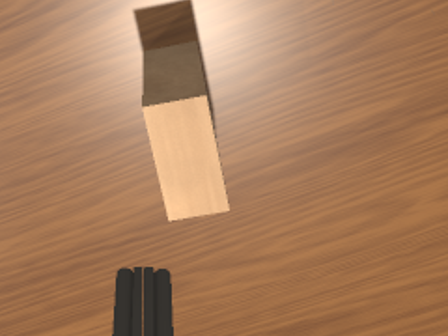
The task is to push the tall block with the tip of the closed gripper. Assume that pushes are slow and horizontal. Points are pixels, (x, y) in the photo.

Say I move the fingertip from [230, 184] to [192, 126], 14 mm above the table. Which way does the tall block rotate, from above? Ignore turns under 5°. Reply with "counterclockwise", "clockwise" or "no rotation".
no rotation
